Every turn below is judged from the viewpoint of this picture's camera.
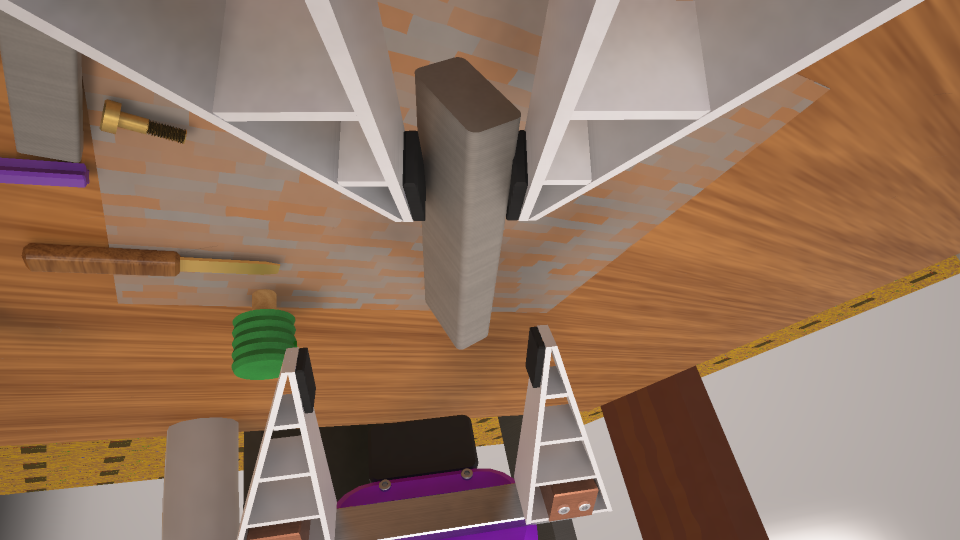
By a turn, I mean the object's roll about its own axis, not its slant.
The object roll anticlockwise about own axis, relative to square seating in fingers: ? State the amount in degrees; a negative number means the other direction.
31
